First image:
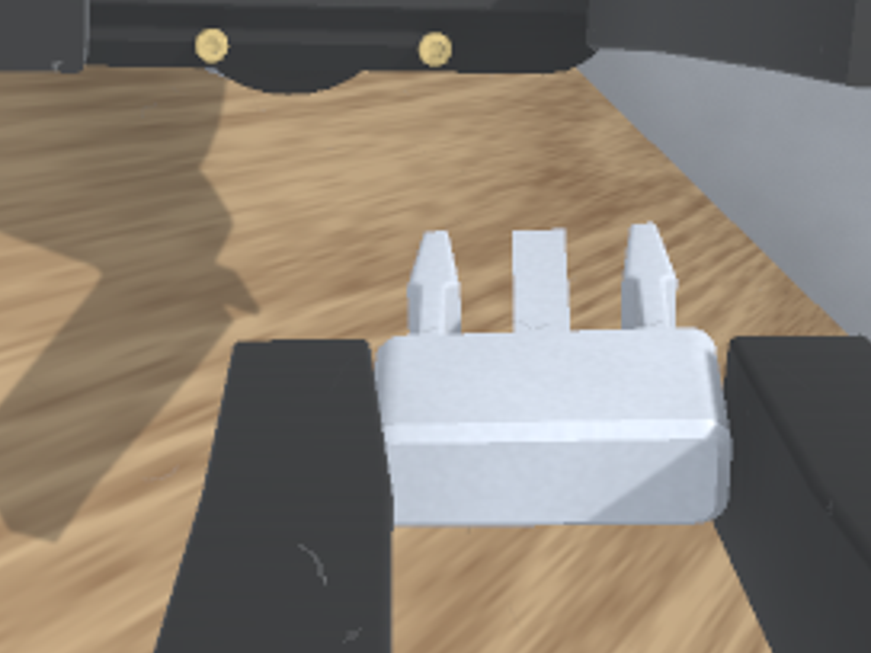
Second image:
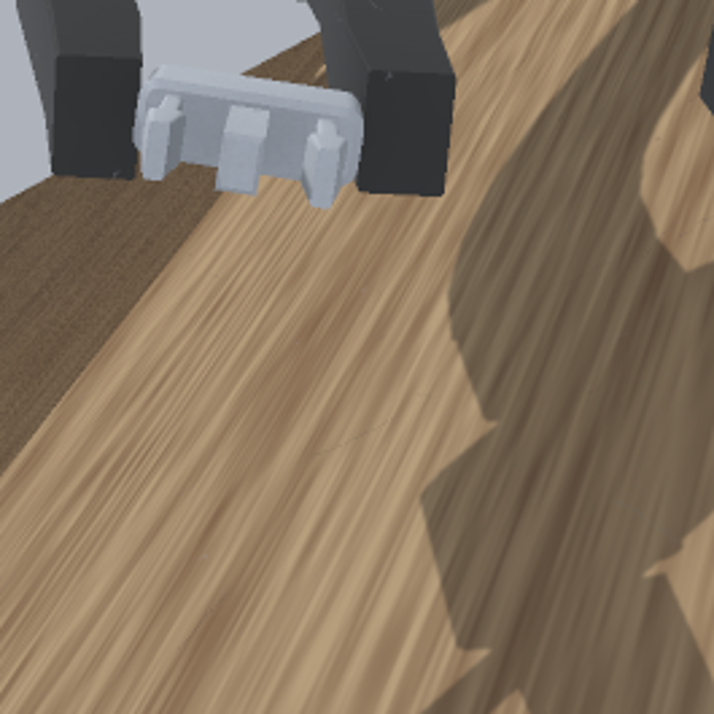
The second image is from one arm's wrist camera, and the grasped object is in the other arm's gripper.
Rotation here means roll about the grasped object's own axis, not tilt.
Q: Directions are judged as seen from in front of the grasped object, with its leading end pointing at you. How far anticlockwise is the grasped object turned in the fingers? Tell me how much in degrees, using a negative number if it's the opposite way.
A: -5

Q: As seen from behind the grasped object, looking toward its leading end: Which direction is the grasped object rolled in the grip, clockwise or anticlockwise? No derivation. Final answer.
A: Anticlockwise

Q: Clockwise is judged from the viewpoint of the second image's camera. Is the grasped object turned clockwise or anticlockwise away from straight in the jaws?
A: Clockwise
